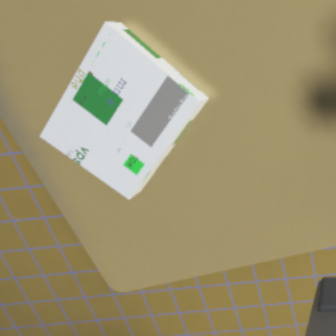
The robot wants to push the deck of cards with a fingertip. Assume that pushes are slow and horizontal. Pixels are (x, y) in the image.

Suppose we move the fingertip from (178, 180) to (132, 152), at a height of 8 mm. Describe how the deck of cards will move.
It slides, and turns clockwise by about 25° (seen from above).

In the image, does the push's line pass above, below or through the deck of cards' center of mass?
Below it

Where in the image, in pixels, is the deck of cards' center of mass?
(125, 117)
